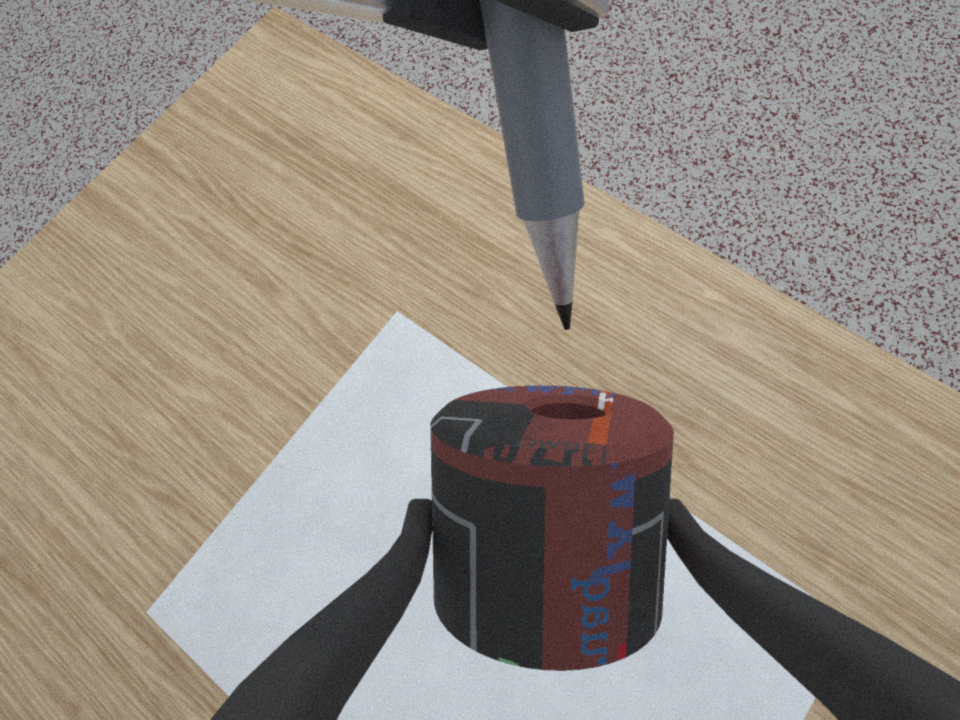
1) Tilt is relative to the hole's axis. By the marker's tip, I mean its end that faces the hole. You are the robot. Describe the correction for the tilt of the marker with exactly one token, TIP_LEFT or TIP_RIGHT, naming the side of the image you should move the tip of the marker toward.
TIP_LEFT

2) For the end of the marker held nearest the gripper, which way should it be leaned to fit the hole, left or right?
right

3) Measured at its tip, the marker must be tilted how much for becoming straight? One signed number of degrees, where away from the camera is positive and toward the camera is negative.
-19°

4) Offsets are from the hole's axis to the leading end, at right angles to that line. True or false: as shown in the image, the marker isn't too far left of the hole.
False

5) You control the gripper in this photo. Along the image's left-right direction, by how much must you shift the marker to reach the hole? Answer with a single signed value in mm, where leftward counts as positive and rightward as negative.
-1 mm

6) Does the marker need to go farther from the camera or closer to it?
Closer to the camera, by 2 mm.

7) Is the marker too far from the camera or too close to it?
Too far from the camera, by 2 mm.

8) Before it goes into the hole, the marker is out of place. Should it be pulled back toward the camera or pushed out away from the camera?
Pulled back
